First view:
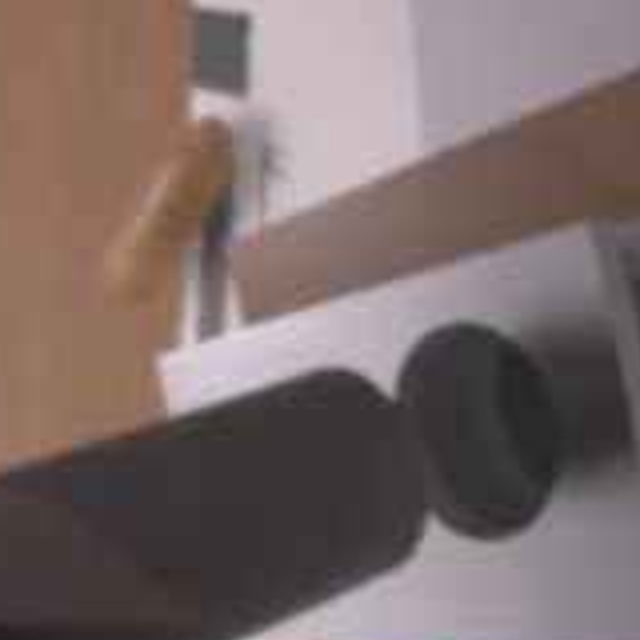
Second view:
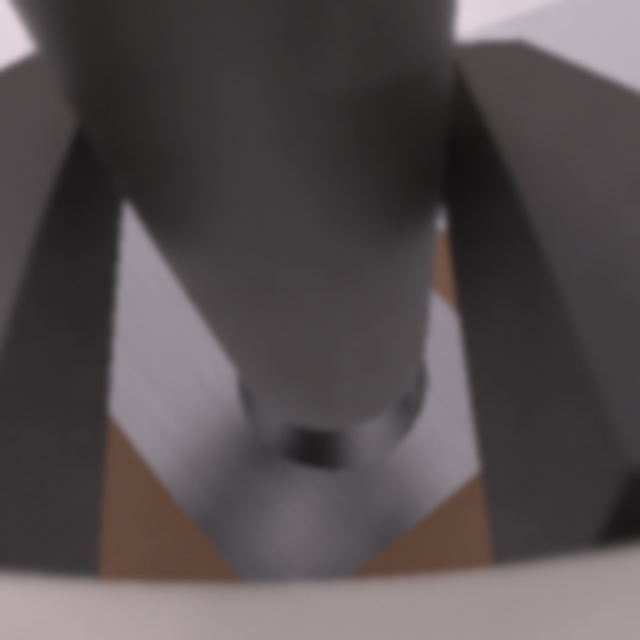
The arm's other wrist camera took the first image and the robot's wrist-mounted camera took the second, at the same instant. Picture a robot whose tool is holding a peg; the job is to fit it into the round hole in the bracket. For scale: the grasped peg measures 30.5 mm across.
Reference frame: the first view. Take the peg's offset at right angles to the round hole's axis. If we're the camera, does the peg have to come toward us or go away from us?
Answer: toward us

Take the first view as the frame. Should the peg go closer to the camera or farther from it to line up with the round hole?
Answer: Closer

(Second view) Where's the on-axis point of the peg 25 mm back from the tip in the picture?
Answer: (318, 293)

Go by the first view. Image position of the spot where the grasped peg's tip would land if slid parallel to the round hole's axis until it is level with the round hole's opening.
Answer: (463, 434)

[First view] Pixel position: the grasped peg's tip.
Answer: (361, 467)

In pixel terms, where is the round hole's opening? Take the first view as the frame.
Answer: (471, 432)

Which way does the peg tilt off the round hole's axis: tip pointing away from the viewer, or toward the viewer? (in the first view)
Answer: Toward

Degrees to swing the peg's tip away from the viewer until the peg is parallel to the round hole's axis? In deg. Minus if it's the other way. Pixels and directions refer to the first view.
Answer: 4

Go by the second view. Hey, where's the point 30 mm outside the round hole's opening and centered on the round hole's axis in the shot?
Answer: (339, 337)

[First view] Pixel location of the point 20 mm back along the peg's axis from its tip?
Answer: (253, 510)

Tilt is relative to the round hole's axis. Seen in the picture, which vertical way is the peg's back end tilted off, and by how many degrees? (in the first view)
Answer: Down, 4°

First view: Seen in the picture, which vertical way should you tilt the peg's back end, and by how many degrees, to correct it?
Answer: Up, 4°

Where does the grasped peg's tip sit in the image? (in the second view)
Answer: (329, 339)

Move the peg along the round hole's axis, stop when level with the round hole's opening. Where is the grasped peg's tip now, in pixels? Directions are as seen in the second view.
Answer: (325, 371)

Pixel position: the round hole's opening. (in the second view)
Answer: (332, 378)

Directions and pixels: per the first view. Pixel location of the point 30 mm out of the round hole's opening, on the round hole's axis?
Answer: (336, 476)
